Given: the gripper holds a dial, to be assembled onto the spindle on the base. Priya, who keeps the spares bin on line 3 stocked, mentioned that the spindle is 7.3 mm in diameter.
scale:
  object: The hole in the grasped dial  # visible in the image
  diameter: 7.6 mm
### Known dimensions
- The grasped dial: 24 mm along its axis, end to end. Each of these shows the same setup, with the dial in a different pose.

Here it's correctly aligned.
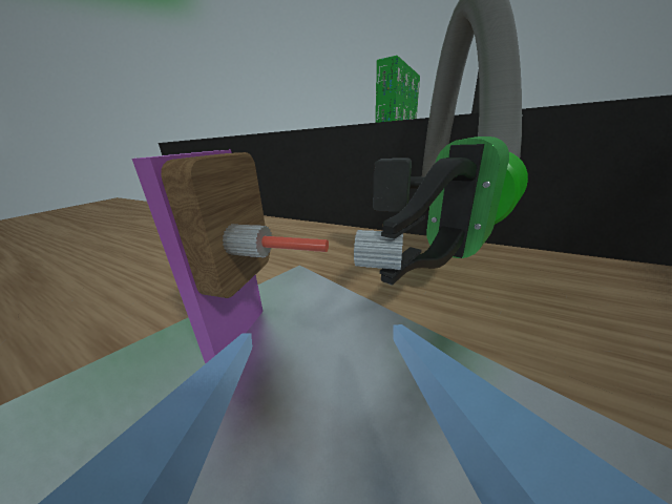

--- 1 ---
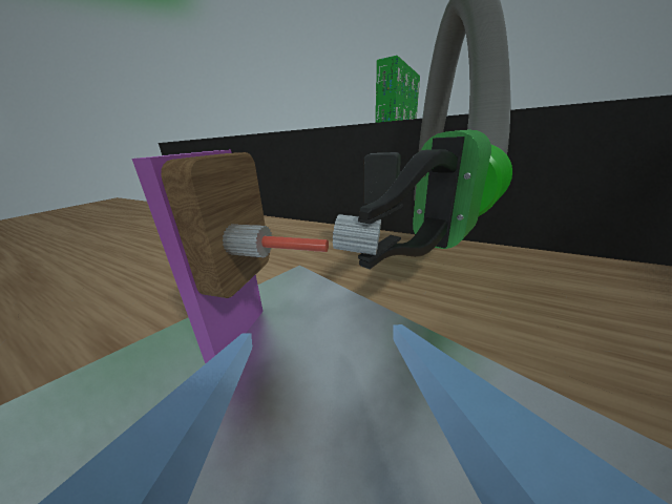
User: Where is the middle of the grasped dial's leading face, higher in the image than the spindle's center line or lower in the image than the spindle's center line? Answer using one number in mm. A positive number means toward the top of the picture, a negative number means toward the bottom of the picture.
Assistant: 8.6

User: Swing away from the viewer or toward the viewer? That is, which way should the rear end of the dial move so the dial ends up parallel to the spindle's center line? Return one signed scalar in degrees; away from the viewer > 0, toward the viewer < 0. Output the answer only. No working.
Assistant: -2

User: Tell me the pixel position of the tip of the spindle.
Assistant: [326, 245]

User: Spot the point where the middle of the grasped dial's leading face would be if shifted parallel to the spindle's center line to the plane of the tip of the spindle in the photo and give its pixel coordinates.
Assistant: [329, 231]

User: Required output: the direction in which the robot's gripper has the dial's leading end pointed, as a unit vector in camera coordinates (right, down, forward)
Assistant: [-0.96, -0.15, 0.26]
